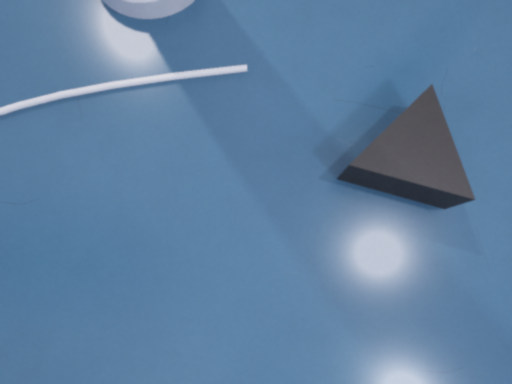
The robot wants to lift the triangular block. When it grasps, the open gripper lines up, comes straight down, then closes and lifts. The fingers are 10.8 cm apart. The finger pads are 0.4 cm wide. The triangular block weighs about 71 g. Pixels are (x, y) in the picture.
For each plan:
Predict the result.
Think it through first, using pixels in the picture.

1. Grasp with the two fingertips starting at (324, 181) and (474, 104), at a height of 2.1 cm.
Way in: clear.
The fingers overlap it by 1.4 cm from their tips.
Width at the pads: 6.4 cm
Once gripped, the pads press on it about 10° from head-on.
Weight: about 71 g
Center of mass: (406, 156), 1.6 cm horizontally from the middle of where it's gripped
The pads can hold that.
Answer: It's held firmly, and lifts cleanly.
